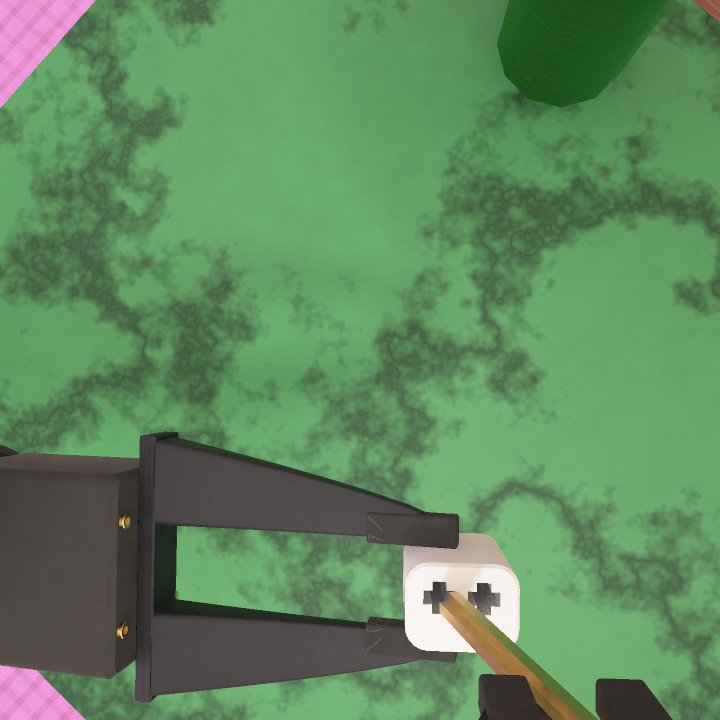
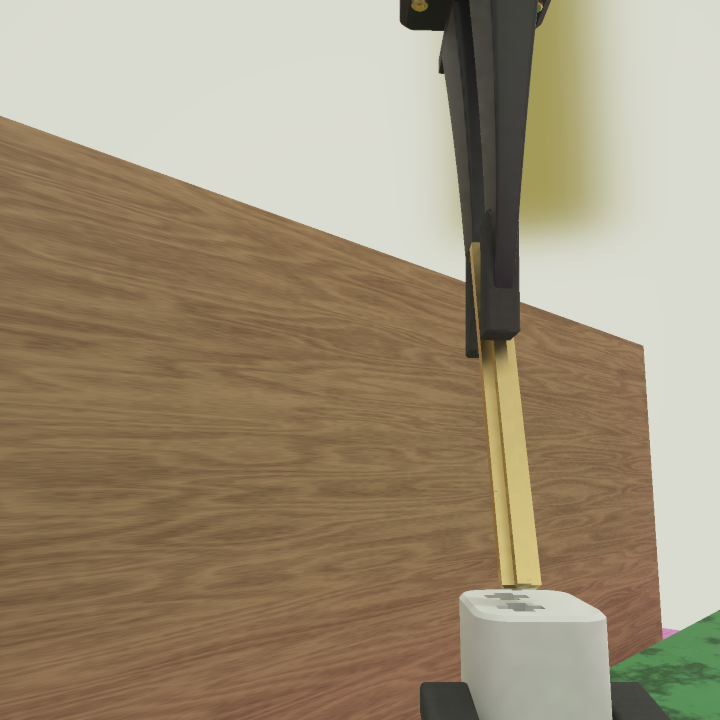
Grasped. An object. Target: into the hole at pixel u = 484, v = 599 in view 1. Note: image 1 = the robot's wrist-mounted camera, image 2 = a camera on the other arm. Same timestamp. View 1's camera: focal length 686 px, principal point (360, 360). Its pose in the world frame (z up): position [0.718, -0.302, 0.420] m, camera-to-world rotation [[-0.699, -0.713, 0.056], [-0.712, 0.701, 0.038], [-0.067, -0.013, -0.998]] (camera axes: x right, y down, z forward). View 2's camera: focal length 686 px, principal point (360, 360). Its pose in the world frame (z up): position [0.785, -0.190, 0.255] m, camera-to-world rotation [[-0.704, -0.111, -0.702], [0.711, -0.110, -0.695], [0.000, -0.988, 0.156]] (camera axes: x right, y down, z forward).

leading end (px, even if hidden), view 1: (452, 605)
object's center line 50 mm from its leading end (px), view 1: (536, 688)
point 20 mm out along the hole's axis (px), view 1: (494, 626)
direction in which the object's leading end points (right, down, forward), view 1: [-0.20, 0.02, 0.98]
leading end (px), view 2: (520, 588)
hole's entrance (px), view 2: (506, 596)
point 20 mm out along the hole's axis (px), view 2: (503, 498)
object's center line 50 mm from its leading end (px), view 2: (497, 358)
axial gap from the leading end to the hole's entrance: 2.9 mm
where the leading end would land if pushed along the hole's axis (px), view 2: (521, 604)
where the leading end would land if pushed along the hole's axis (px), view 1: (451, 601)
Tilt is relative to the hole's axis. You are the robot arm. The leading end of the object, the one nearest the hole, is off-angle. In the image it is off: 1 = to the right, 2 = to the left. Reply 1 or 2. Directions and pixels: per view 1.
2
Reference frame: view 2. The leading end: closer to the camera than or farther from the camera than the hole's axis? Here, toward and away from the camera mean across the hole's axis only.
closer
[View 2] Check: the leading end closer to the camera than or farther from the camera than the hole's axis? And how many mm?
closer, 8.5 mm
